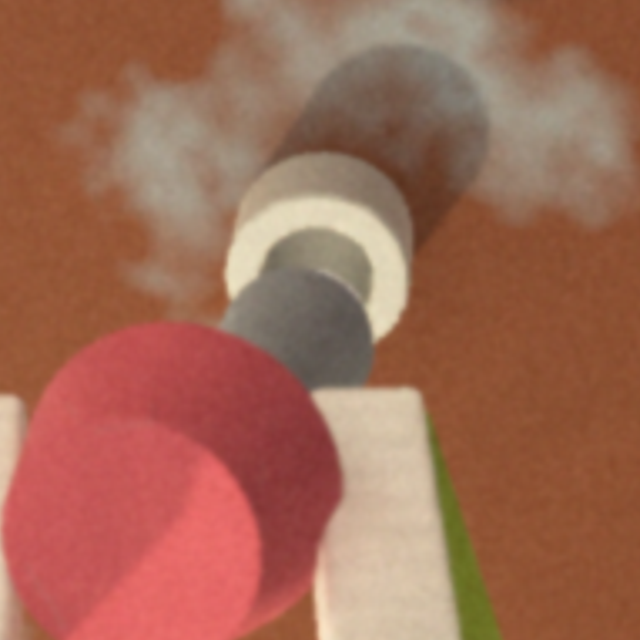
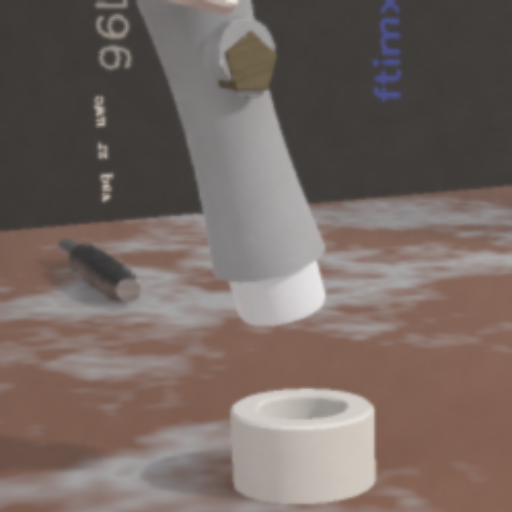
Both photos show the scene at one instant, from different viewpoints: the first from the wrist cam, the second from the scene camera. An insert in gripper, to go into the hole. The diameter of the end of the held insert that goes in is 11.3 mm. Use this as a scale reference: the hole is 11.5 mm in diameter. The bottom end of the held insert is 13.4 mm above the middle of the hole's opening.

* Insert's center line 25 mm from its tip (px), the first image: [250, 400]
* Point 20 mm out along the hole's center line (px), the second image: [297, 257]
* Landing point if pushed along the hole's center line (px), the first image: [320, 262]
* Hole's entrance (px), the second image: [302, 406]
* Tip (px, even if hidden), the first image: [312, 326]
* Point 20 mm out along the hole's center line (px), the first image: [304, 379]

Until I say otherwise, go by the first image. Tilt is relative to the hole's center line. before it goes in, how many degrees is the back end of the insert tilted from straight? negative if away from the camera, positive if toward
+12.8°

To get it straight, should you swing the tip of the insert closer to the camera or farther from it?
closer

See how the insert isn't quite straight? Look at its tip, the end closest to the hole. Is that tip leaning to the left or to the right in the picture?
Right
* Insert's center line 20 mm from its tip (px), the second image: [241, 160]
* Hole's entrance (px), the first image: [317, 280]

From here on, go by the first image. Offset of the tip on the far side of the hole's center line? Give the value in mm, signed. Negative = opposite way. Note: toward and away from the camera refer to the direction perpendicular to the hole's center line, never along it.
-2.0

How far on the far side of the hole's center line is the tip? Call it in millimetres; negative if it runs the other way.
-2.0
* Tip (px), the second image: [283, 307]

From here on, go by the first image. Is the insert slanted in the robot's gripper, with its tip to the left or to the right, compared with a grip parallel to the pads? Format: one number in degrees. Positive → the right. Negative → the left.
16.4
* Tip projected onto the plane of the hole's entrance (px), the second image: [287, 406]

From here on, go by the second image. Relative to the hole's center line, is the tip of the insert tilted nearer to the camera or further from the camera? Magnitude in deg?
10.2 degrees further

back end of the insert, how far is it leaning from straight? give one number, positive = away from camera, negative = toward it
-10.2°
